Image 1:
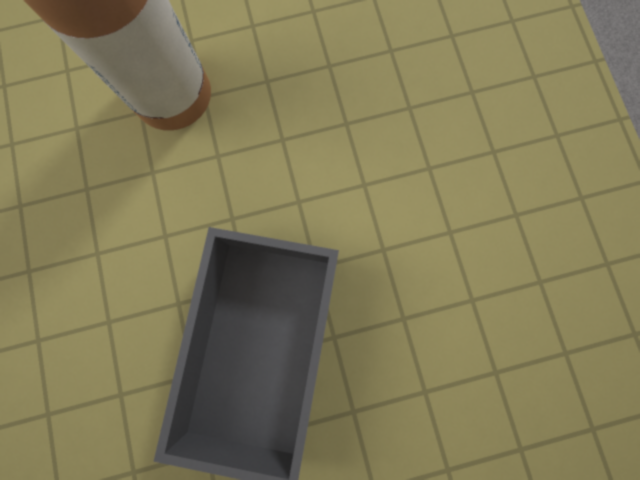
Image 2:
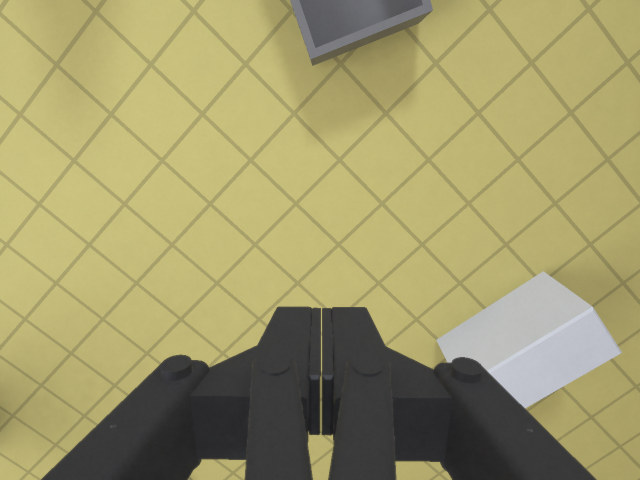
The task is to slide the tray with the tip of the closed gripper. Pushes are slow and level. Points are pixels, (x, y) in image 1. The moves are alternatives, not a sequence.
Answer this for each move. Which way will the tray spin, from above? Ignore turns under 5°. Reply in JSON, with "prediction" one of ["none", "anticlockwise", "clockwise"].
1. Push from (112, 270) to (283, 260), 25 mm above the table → {"prediction": "clockwise"}
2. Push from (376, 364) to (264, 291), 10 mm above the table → {"prediction": "anticlockwise"}
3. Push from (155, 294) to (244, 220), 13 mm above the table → {"prediction": "clockwise"}
